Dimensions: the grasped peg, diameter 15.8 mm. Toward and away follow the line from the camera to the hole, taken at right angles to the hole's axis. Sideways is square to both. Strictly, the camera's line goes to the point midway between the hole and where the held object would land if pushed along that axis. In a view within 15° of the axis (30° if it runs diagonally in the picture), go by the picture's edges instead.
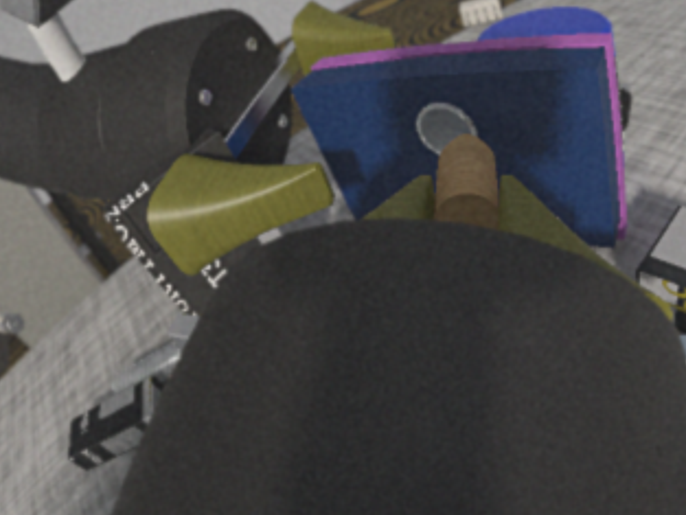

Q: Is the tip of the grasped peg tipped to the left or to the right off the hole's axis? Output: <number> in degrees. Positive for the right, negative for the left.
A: -13
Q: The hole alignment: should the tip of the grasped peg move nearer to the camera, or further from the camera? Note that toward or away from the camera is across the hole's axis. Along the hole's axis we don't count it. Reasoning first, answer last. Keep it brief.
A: Tip at [466, 147], hole at [445, 132]
Gap along the axis ≈ 6.0 mm
Pushed straight in, it lands at [473, 136]
Its miss has a component of 12.4 px nearer to the camera
Scale that way ≈ 2.38 px/mm
Offset = 12.4 / 2.38 = 5.2 mm
Answer: further
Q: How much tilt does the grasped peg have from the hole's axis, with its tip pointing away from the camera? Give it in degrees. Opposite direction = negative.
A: 21
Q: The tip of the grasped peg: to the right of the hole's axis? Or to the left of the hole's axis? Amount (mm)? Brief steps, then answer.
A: Tip at [466, 147], hole at [445, 132]
Gap along the axis ≈ 6.0 mm
Pushed straight in, it lands at [473, 136]
Its miss has a component of 25.8 px to the right
Scale that way ≈ 3.22 px/mm
Offset = 25.8 / 3.22 = 8.0 mm
Answer: right, 8.0 mm
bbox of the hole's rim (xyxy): [420, 108, 471, 154]
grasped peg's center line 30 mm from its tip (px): [467, 202]
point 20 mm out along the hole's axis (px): [417, 171]
